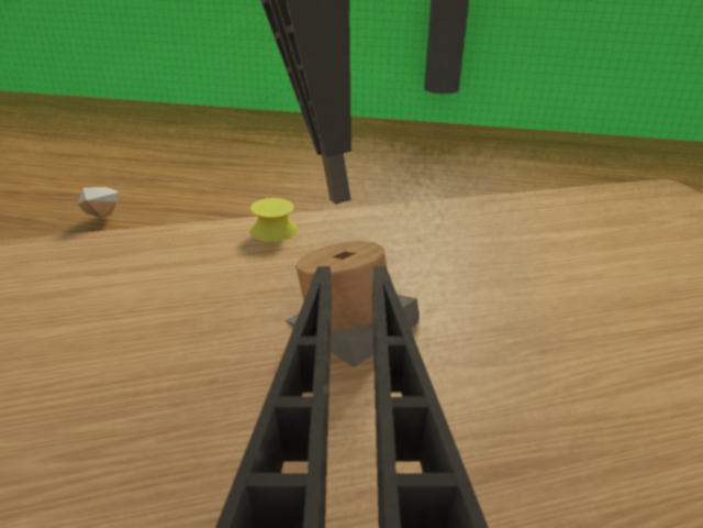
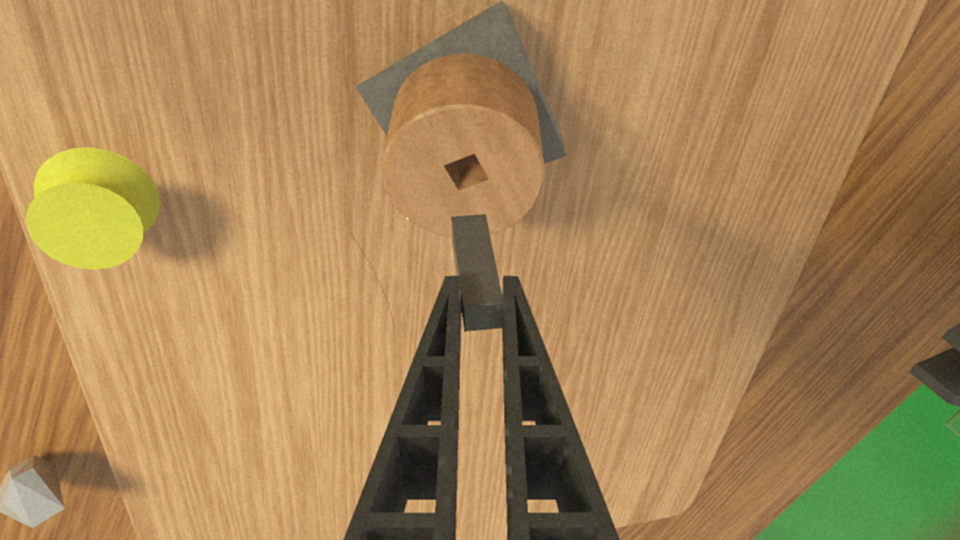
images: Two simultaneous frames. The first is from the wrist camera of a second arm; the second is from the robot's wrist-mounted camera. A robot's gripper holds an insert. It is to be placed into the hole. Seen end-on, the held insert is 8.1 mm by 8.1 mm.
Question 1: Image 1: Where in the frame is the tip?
[340, 200]

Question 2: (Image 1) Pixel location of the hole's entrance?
[344, 255]

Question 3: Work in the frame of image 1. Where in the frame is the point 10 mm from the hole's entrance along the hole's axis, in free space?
[340, 235]

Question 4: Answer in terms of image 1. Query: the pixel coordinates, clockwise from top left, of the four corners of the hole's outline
[331, 257], [344, 251], [357, 252], [343, 259]

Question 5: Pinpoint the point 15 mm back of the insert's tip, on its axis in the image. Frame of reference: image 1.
[335, 169]

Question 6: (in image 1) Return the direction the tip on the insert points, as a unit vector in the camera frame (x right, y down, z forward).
[0.16, 0.88, 0.44]

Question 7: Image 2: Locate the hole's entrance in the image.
[466, 172]

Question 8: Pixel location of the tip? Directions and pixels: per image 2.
[468, 228]

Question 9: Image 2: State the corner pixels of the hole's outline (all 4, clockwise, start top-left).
[443, 165], [474, 153], [488, 179], [458, 190]

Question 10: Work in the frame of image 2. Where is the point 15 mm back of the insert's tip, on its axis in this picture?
[476, 272]

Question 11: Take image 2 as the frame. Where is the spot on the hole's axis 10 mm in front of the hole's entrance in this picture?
[465, 195]

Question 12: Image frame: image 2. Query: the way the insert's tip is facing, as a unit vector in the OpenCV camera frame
[-0.12, -0.70, 0.70]

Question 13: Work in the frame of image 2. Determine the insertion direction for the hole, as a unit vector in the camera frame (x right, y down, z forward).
[0.00, -0.69, 0.72]

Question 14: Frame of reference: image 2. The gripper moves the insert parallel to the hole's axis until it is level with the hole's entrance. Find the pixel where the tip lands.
[470, 162]

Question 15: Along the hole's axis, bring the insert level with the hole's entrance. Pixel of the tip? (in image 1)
[351, 253]

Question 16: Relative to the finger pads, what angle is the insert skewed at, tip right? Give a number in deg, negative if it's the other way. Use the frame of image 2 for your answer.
-7.0

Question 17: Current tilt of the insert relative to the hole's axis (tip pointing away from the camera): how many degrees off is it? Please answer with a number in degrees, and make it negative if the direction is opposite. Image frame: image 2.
-0.9

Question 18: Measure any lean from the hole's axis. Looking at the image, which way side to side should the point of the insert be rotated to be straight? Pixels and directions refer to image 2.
Right

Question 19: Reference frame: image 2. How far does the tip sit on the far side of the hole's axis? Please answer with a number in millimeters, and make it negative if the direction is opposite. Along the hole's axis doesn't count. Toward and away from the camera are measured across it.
-3.3

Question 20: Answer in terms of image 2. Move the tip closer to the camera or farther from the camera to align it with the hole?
Farther

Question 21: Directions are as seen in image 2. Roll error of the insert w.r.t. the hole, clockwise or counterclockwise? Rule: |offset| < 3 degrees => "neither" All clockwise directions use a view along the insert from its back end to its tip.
Clockwise

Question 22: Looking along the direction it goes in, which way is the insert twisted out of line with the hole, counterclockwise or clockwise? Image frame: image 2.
It's twisted 24.5° clockwise out of line.
